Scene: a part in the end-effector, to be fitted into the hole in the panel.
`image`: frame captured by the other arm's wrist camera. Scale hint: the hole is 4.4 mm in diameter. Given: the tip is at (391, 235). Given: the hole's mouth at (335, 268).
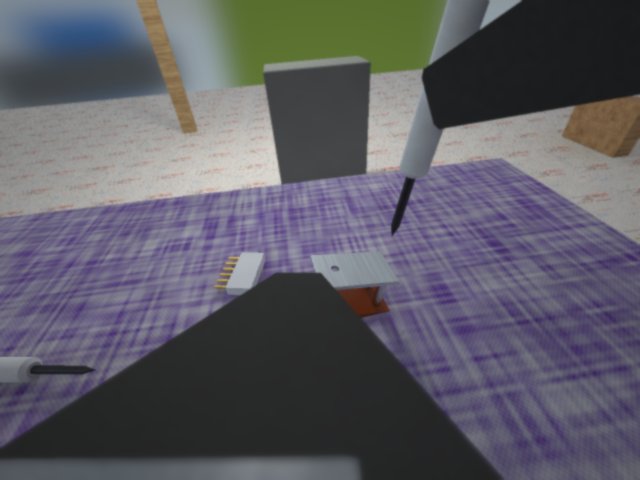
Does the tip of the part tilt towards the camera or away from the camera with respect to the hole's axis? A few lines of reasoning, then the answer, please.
Tip at (391, 235)
50 mm back along its center line: (428, 124)
If it were straight, that would be at (429, 123)
The difference has a component of 1.3 px towards the camera
At about 0.61 px/mm, that's 1.3 / 0.61 = 2.1 mm
Its back end leans asin(2.1 / 50) = 2° that way, so its tip points away from the camera
=> away
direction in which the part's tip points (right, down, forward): [-0.10, 0.78, 0.62]
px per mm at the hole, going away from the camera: 1.3
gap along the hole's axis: 24.3 mm
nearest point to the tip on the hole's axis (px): (343, 229)
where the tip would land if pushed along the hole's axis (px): (379, 274)
